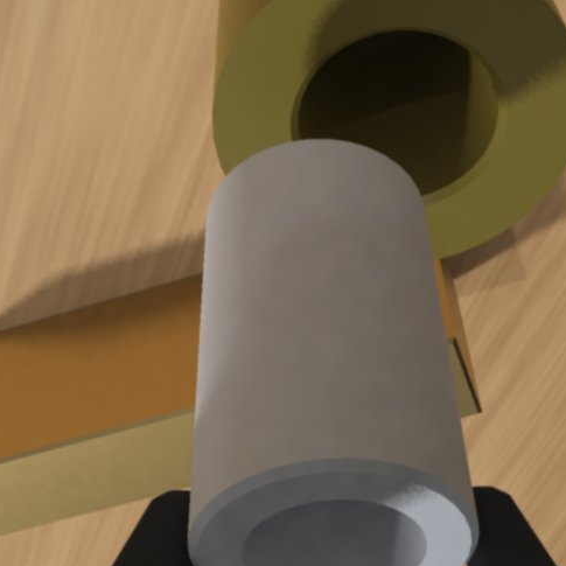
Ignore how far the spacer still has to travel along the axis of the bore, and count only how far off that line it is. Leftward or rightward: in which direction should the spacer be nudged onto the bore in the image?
Rightward

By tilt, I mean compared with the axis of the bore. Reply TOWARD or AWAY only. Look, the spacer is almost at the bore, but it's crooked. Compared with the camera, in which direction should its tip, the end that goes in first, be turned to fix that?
AWAY

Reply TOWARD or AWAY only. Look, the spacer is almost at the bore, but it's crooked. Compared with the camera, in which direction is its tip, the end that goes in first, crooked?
TOWARD
